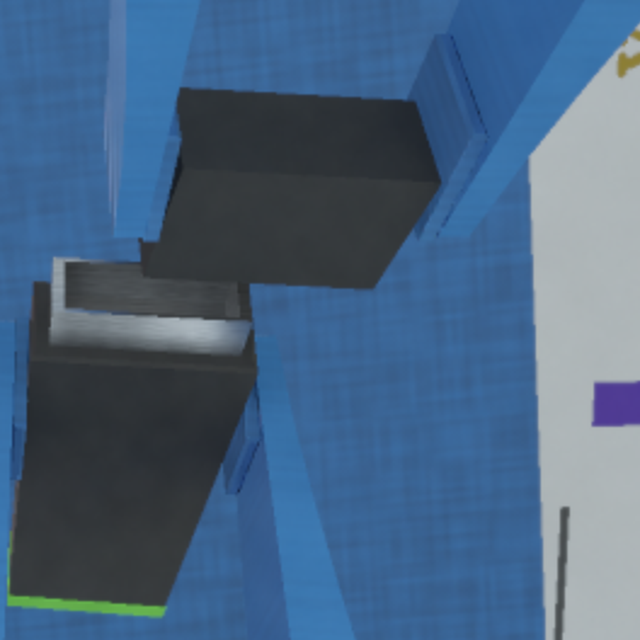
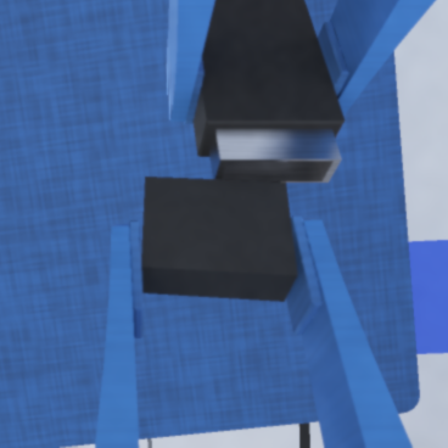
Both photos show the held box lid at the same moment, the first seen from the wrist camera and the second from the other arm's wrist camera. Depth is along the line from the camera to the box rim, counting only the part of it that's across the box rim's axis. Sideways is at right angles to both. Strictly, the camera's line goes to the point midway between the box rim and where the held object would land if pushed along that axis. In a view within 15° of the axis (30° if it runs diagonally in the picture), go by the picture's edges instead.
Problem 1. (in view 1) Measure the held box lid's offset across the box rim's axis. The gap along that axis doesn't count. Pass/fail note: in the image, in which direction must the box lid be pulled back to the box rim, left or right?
Left
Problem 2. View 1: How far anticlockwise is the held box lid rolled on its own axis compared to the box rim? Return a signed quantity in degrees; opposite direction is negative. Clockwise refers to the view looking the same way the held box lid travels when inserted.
4
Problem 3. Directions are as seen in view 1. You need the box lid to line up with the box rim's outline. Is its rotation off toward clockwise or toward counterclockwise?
It's off toward counterclockwise.
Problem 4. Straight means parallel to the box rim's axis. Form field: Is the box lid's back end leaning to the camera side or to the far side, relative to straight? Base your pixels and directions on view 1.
The back end leans 2° to the far side.
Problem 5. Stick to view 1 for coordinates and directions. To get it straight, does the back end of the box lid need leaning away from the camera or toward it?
Toward the camera
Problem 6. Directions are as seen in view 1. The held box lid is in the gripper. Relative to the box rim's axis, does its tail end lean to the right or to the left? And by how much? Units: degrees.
right, 5°
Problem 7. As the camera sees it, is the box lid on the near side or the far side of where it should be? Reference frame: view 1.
the far side
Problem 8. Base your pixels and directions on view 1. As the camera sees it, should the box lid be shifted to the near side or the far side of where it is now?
the near side
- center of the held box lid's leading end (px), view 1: (250, 245)
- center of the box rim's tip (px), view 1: (150, 288)
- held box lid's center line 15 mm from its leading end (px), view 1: (284, 173)
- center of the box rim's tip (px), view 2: (275, 171)
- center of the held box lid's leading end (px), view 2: (211, 194)
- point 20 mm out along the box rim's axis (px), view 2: (294, 251)
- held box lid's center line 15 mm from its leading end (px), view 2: (213, 252)
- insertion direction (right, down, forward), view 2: [0.00, -0.80, 0.60]
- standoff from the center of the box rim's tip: 1.6 mm
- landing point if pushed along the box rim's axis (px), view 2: (210, 188)
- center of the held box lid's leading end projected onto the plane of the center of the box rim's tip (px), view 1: (247, 251)
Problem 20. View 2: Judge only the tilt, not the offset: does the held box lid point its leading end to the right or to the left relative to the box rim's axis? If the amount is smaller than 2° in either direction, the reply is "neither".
right
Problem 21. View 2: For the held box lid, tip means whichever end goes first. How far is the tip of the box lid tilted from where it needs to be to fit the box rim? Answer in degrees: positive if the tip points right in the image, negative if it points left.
+5°
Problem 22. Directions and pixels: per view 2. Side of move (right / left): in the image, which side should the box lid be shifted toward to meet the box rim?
Right
